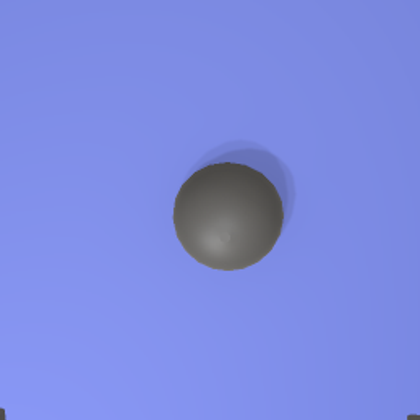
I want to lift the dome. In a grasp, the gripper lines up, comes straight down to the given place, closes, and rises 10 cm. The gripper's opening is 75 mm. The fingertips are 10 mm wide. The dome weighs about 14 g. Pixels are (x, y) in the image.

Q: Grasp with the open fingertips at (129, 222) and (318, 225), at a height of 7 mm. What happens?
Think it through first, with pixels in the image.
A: Way in: clear.
The fingers overlap it by 15 mm from their tips.
Width at the pads: 41 mm
Once gripped, the pads press on it about 20° from head-on.
Weight: about 14 g
Center of mass: (227, 223), 1 mm horizontally from the middle of where it's gripped
The pads can hold that.
Answer: It's held firmly, and lifts cleanly.
